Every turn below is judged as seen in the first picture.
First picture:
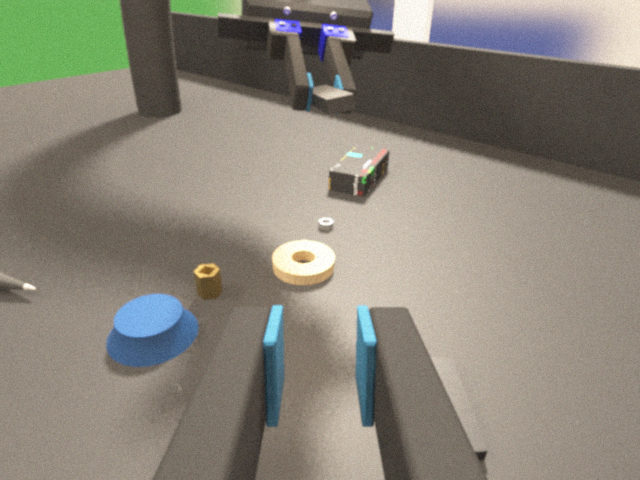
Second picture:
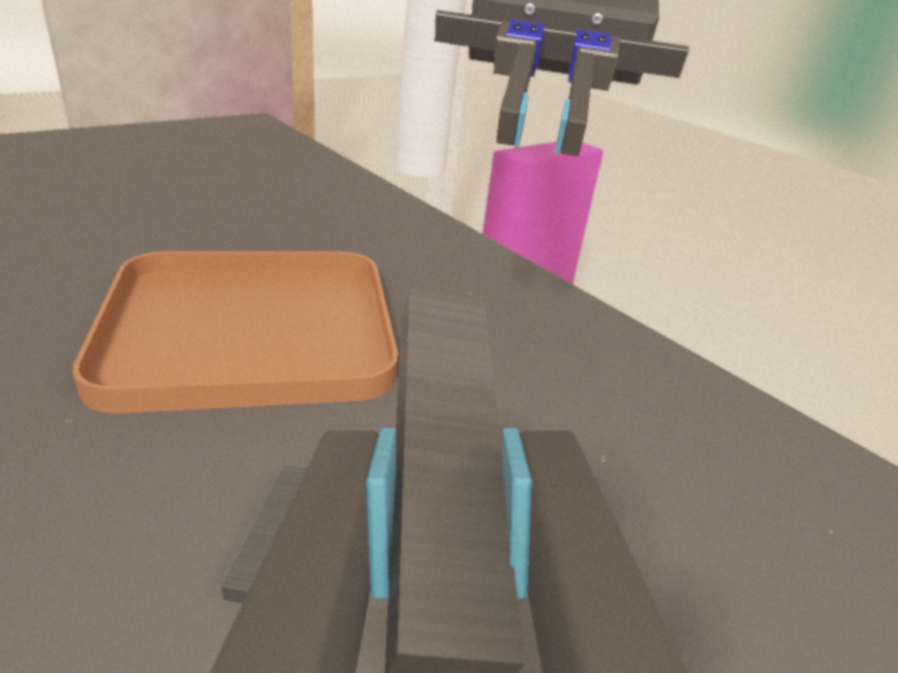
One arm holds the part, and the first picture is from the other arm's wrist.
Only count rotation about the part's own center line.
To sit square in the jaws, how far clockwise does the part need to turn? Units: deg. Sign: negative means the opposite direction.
15
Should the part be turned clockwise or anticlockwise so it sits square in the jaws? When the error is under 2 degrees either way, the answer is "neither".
clockwise
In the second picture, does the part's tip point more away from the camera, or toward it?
away
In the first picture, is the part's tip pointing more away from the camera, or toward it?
toward
